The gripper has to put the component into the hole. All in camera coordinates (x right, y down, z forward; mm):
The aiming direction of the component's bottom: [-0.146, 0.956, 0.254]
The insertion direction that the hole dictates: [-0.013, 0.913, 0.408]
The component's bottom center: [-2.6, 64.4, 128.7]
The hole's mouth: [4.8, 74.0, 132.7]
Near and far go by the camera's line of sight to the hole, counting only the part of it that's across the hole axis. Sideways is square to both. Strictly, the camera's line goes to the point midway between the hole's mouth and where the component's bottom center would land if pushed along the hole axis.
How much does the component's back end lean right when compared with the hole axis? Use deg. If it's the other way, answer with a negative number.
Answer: 7.4
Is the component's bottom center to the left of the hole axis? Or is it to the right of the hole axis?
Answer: left
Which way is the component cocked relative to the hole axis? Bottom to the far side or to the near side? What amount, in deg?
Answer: near side, 9.4°
